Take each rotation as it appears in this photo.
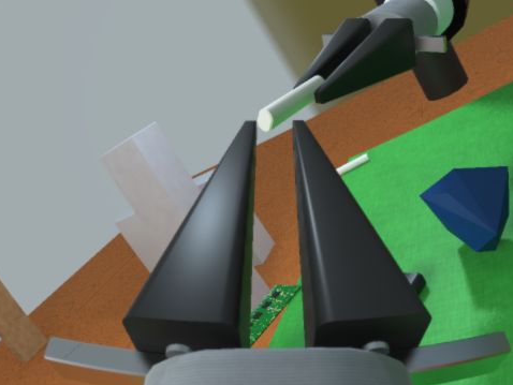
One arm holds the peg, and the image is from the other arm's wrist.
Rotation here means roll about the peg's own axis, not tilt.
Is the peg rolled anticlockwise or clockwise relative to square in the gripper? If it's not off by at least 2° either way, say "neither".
Clockwise
